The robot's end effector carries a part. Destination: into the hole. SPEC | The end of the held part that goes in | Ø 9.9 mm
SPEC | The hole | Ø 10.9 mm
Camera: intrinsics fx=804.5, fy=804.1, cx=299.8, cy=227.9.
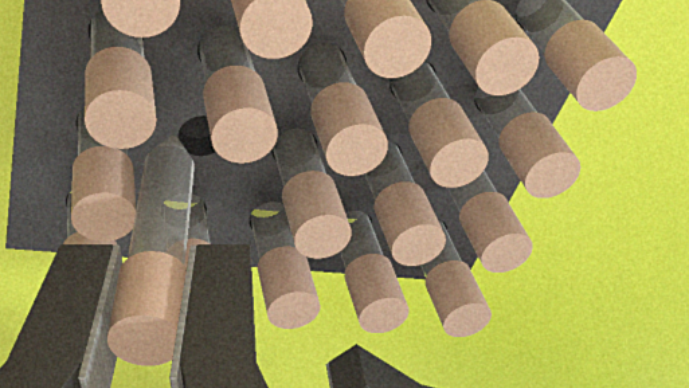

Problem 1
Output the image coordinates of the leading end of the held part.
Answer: (172, 140)

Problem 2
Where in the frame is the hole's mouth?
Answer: (202, 136)

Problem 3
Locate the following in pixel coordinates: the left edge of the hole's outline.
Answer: (177, 139)

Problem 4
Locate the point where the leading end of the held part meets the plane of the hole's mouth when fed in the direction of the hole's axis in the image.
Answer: (169, 117)

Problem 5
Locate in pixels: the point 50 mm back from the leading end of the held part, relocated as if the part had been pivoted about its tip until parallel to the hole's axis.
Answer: (195, 316)

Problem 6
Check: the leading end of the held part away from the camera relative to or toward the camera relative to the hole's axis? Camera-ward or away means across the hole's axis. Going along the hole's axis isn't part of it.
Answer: Toward

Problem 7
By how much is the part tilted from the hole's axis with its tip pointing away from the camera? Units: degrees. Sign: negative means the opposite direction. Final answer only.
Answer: 2

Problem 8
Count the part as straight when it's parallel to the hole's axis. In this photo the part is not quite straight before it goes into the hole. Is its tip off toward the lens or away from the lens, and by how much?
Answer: Away from the lens, 2°

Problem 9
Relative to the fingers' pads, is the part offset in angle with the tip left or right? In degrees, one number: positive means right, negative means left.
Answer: -3

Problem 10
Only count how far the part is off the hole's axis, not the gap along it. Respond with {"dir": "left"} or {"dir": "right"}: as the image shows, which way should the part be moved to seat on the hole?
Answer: {"dir": "right"}

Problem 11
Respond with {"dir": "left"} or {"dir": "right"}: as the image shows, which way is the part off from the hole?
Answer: {"dir": "left"}

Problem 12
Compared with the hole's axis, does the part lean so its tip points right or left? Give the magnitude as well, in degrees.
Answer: Right, 8°

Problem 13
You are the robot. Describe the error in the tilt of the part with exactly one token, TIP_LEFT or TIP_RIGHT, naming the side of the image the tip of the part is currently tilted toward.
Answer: TIP_RIGHT
